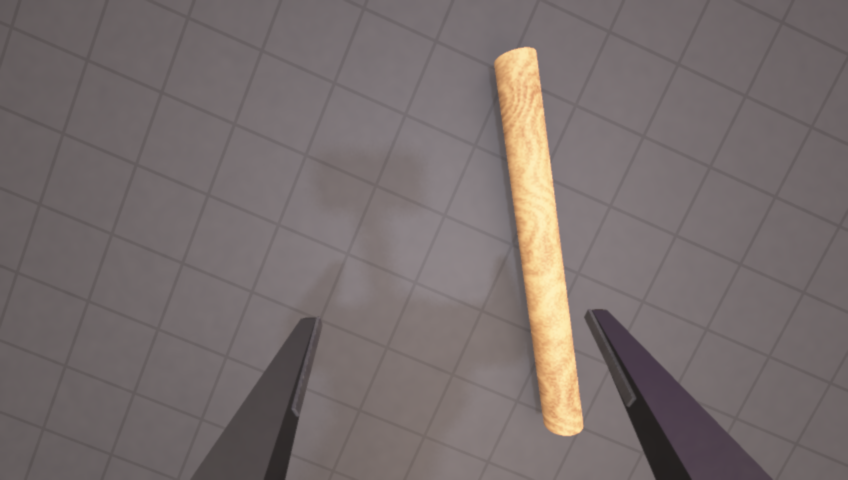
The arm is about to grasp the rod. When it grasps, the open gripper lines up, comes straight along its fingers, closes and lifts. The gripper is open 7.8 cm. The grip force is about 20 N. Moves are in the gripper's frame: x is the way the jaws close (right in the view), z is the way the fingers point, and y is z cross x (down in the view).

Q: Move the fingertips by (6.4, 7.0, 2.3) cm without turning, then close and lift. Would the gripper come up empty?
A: Yes.

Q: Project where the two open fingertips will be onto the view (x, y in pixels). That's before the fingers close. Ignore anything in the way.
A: (495, 365) and (654, 360)
